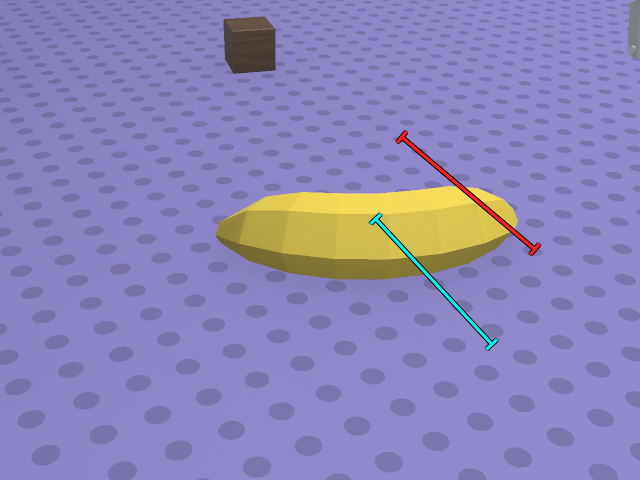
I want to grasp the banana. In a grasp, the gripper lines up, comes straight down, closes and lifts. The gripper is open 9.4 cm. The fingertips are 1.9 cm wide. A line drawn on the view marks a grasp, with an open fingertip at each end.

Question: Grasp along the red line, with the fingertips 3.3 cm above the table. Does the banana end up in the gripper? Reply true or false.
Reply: false
